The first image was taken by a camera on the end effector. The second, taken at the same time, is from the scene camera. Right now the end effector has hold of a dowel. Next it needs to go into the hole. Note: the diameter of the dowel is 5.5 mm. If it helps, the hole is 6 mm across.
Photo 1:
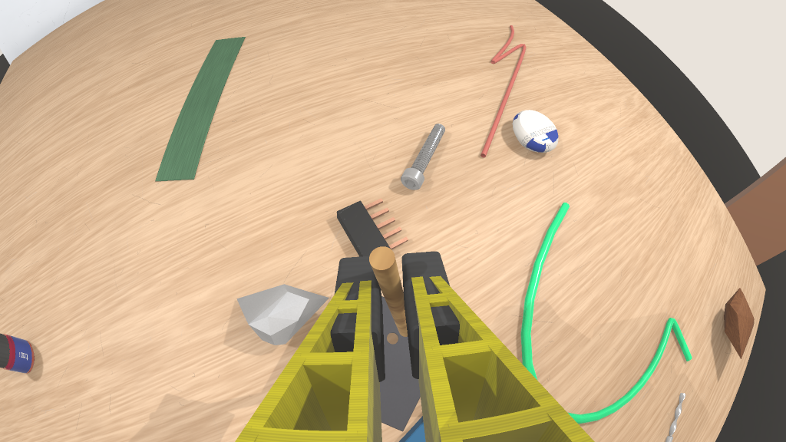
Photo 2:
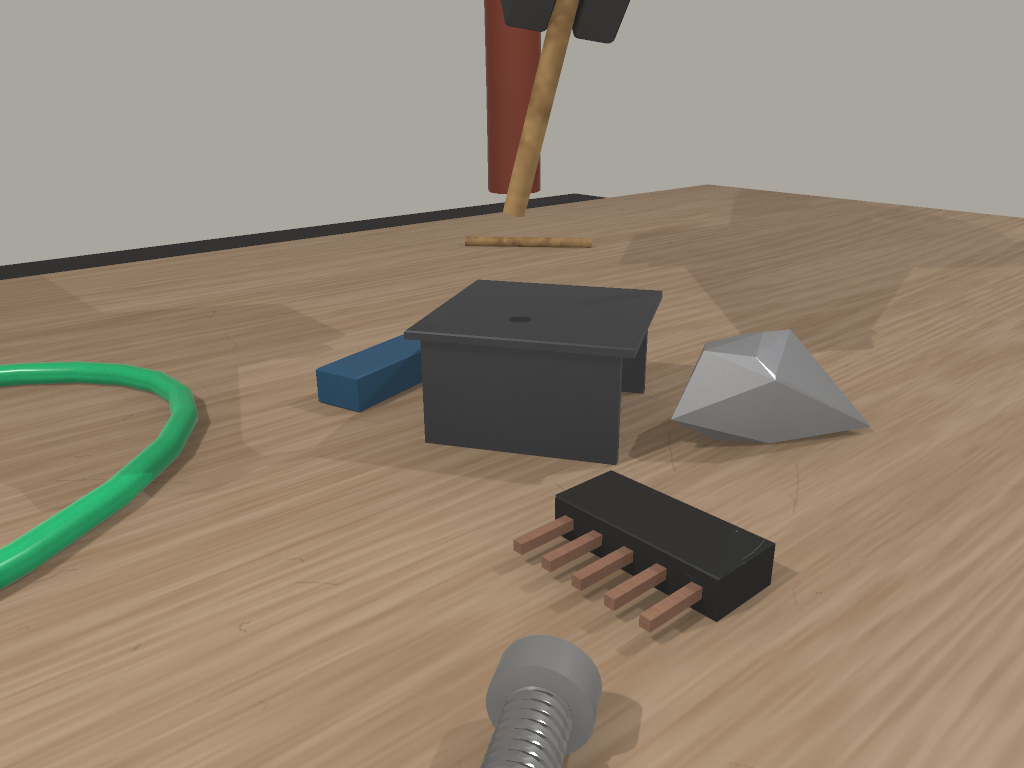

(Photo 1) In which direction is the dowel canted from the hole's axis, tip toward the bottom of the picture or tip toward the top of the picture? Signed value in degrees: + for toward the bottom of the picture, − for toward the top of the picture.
5
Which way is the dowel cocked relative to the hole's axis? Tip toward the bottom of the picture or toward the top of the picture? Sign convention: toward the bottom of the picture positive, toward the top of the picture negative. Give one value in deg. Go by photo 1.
5
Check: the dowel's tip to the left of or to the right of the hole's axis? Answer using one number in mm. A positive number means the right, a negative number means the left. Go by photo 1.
1.6
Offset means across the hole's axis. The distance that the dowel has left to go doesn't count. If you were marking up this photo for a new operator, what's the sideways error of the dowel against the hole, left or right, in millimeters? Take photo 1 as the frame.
Right, 1.6 mm
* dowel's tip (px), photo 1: (405, 330)
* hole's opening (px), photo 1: (392, 338)
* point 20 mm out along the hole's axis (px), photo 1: (398, 333)
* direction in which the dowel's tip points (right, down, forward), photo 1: [0.10, 0.52, 0.85]
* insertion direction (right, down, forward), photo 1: [-0.13, 0.44, 0.89]
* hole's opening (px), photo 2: (520, 319)
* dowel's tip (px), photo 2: (513, 213)
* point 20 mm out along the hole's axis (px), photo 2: (519, 243)
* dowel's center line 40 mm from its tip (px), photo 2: (555, 44)
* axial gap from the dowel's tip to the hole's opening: 27.5 mm
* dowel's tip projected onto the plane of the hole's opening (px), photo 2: (514, 320)
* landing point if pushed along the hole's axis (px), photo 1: (396, 337)
